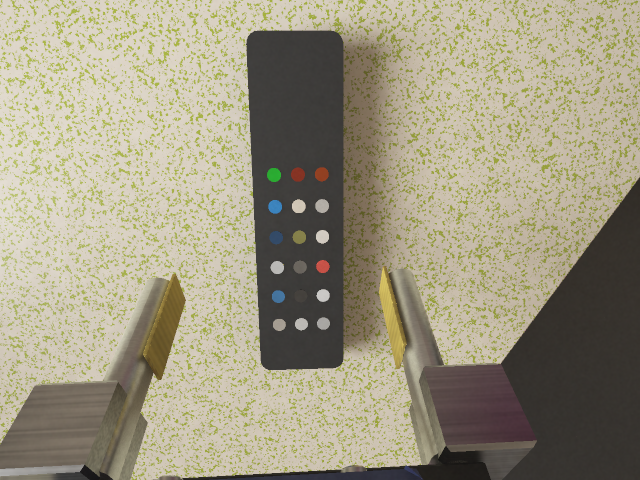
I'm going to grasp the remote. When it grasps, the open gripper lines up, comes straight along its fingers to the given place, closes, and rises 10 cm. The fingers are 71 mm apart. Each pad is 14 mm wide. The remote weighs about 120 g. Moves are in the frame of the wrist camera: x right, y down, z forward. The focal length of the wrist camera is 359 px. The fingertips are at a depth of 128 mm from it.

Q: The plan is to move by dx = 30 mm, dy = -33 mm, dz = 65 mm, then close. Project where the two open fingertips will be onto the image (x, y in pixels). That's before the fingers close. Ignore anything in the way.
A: (285, 209) and (416, 205)

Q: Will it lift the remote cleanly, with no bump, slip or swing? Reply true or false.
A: false

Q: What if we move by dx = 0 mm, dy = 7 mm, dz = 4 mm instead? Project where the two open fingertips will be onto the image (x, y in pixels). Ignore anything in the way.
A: (185, 305) and (378, 298)

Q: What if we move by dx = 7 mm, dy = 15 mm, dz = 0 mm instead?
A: (200, 330) and (399, 321)
